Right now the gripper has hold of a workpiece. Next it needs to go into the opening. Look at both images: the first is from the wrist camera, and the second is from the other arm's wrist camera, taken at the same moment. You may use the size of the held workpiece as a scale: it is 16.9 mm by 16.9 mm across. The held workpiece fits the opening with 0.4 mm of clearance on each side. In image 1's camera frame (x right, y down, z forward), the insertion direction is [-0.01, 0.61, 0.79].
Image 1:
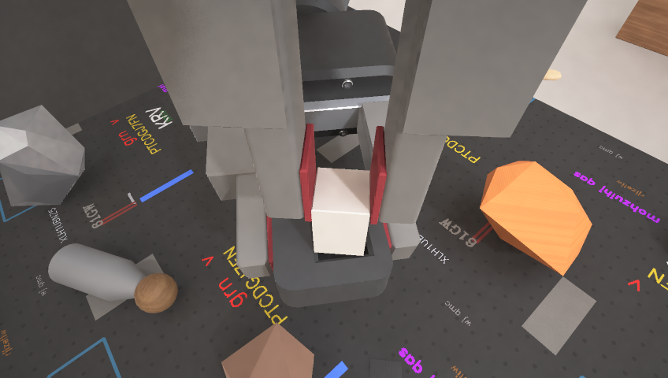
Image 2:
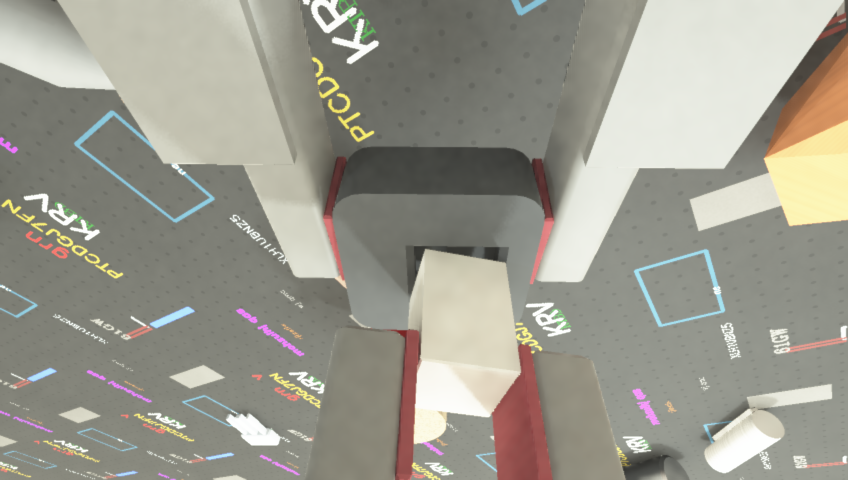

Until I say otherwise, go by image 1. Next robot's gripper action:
Turn the workpiece 12 degrees counterclockwise, as seen from its back end. Then guide it straight in.
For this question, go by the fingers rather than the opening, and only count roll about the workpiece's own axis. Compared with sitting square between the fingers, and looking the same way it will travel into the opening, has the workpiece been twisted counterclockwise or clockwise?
clockwise
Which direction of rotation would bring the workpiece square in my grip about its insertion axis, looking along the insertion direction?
Counterclockwise
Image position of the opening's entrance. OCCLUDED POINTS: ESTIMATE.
(340, 233)
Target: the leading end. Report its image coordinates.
(340, 233)
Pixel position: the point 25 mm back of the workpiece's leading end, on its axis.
(342, 190)
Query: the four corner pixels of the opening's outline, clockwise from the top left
(313, 215), (359, 210), (369, 252), (318, 258)
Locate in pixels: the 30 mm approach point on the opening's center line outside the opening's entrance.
(342, 180)
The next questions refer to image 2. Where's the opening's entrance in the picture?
(455, 280)
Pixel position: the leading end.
(455, 281)
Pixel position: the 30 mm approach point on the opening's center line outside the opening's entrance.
(458, 415)
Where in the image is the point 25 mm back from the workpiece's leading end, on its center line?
(458, 389)
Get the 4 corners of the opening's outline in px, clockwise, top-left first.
(413, 251), (500, 252), (491, 306), (415, 304)
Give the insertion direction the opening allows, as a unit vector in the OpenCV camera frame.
[0.03, -0.70, 0.72]
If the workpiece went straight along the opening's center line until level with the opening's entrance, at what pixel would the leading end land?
(455, 280)
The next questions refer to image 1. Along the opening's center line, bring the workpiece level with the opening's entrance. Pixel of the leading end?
(340, 233)
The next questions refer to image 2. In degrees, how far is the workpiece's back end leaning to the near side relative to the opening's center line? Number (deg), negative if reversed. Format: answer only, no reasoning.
0
